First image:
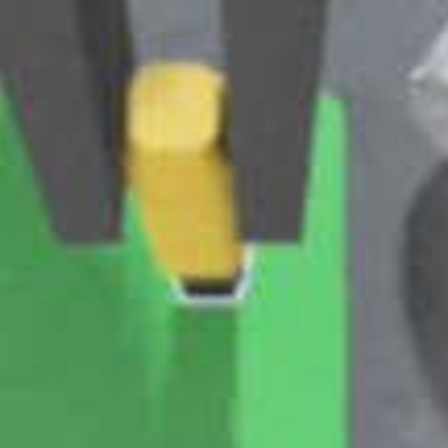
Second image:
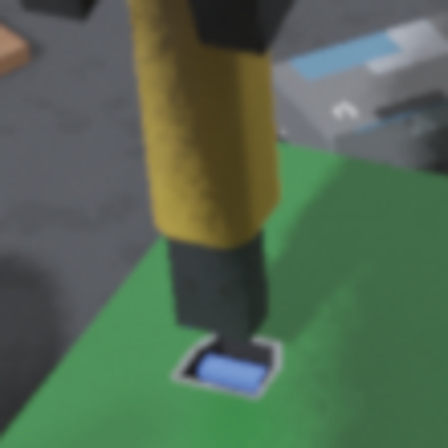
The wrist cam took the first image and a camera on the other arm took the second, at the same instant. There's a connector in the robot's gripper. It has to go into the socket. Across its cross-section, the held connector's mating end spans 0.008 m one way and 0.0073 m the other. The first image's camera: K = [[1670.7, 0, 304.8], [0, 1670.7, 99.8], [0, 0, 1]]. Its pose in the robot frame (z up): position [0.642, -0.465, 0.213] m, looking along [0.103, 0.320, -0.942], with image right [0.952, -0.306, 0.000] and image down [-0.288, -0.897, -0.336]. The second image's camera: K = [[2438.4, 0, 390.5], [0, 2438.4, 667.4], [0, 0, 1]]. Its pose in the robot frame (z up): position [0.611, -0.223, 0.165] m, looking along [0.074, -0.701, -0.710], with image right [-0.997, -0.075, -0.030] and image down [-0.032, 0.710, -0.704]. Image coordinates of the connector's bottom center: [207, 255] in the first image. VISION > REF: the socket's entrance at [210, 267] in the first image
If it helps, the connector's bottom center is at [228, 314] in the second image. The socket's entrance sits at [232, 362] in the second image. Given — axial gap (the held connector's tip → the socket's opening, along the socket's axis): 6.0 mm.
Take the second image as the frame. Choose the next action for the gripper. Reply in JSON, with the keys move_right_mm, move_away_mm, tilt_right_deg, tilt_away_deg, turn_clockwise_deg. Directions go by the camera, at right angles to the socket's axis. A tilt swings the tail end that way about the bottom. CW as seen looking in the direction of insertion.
{"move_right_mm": 0.0, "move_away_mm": 0.0, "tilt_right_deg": 0, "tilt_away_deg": 0, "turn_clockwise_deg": 0}
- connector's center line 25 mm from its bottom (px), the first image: [194, 196]
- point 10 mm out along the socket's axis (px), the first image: [205, 247]
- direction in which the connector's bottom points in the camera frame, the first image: [0.00, 0.34, 0.94]
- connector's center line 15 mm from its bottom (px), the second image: [216, 186]
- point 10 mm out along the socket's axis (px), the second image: [224, 281]
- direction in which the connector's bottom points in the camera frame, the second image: [0.03, 0.70, 0.71]
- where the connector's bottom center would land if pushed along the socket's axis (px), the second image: [232, 362]
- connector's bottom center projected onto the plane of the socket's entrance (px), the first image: [210, 267]
